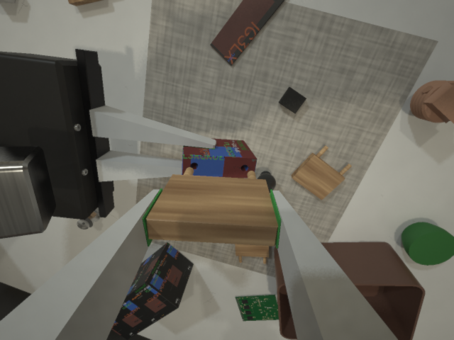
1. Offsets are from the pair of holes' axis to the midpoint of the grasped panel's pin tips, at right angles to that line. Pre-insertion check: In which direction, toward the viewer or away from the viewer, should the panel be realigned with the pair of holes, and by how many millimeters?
Away from the viewer, 9.4 mm
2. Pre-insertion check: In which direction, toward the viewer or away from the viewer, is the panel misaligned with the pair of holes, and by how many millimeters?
Toward the viewer, 9.4 mm
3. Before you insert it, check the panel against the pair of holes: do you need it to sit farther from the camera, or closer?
Farther
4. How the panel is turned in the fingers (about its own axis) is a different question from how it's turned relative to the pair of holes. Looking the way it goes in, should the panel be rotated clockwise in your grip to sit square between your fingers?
No
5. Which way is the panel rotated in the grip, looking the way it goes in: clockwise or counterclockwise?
clockwise
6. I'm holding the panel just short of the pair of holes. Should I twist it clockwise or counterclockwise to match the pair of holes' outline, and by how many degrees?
Clockwise, 4 degrees.
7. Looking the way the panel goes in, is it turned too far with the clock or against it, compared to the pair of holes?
Against it
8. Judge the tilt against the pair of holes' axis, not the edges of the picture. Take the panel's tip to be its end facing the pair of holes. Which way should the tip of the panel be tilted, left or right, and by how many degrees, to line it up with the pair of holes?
Left, 10 degrees
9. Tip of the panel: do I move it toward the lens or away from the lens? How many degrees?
Toward the lens, 4°
